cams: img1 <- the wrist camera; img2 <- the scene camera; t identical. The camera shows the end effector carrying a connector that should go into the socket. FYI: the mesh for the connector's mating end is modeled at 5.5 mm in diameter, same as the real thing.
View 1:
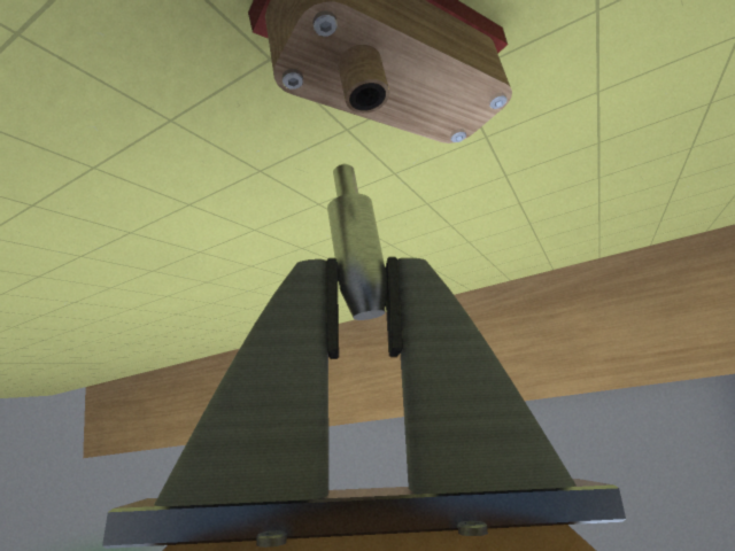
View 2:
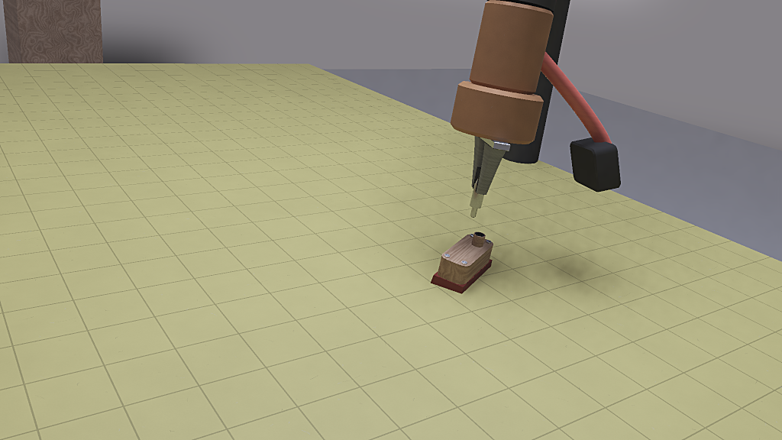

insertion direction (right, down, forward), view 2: [-0.17, 0.90, 0.40]
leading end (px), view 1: (343, 168)
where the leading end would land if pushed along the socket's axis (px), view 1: (334, 125)
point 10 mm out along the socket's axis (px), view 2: (482, 225)
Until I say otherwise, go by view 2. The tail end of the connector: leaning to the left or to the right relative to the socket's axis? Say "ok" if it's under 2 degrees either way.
ok
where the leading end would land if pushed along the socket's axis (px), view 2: (469, 229)
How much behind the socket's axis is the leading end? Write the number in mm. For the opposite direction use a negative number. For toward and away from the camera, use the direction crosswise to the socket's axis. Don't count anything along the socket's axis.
6
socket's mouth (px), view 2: (479, 234)
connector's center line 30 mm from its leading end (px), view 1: (362, 277)
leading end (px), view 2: (472, 216)
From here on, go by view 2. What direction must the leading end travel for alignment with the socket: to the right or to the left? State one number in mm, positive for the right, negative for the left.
11
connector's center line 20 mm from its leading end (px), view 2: (477, 197)
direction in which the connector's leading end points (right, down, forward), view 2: [-0.18, 0.91, 0.38]
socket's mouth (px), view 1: (367, 97)
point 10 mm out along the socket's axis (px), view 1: (375, 129)
